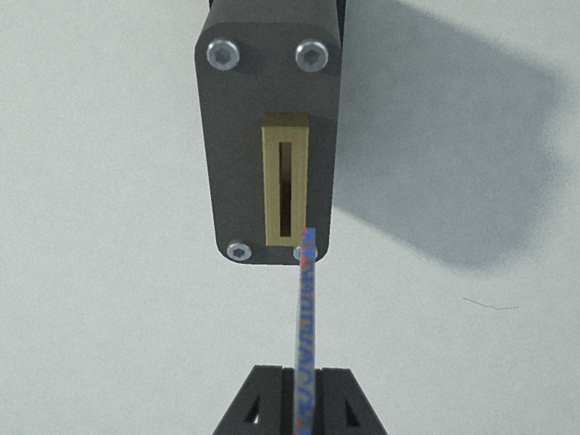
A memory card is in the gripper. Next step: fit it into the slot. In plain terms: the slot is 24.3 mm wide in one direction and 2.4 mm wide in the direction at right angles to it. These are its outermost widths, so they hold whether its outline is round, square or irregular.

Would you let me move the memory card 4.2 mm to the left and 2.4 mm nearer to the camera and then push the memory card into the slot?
Yes. It's already straight, so go ahead.
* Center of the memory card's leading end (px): (304, 278)
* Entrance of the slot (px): (285, 193)
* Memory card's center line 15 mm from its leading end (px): (303, 348)
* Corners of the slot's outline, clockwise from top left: (278, 142), (291, 142), (290, 237), (279, 236)
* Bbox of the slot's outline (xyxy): [278, 142, 291, 237]
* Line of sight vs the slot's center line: 38°
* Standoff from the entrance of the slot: 21.2 mm
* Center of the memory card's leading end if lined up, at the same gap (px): (281, 267)
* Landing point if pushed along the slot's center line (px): (305, 203)
